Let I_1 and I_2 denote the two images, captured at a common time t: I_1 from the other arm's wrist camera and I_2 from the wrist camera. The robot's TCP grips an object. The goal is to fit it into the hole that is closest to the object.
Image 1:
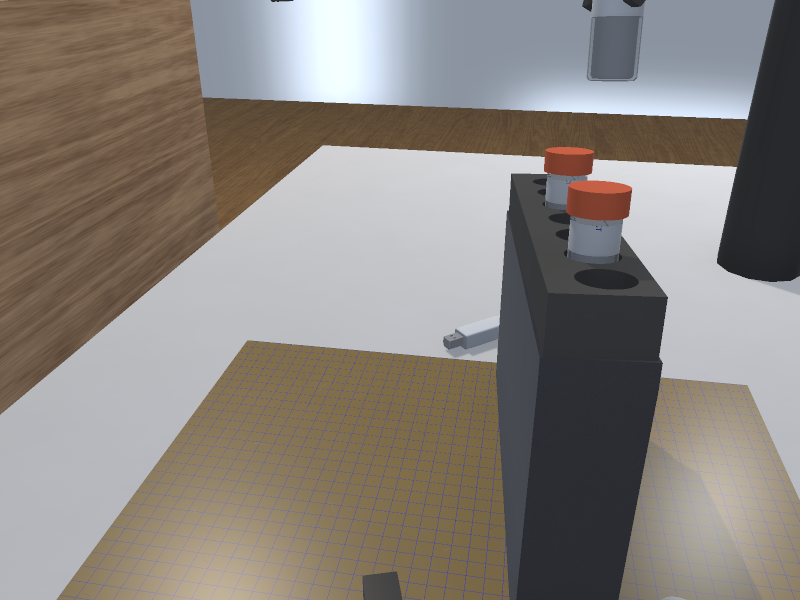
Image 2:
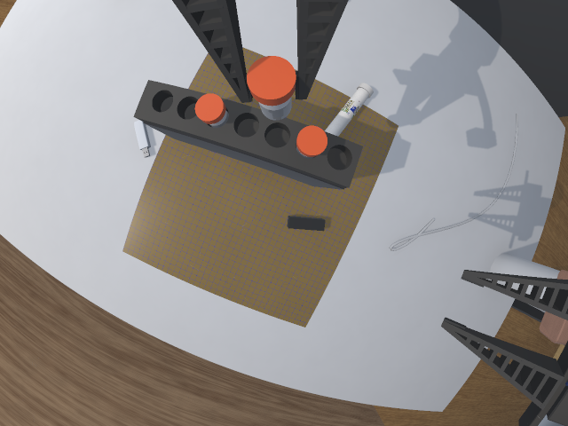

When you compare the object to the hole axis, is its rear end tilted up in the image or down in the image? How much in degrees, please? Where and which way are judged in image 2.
0°

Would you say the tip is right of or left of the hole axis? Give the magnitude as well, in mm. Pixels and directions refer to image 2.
0 mm

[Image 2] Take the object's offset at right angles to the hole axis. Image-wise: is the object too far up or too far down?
Too far up

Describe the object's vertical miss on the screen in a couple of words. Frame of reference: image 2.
Too far up
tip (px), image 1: (611, 80)
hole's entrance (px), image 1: (581, 235)
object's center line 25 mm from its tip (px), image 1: (617, 8)
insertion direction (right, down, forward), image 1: [0.00, 0.93, 0.36]
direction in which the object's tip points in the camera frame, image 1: [0.00, 0.95, 0.32]
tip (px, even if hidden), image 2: (276, 106)
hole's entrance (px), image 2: (277, 135)
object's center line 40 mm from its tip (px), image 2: (271, 81)
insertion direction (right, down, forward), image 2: [-0.01, -0.08, 1.00]
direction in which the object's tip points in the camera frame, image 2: [0.02, -0.08, 1.00]
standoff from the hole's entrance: 60 mm
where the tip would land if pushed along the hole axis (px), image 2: (277, 127)
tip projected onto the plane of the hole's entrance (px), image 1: (595, 234)
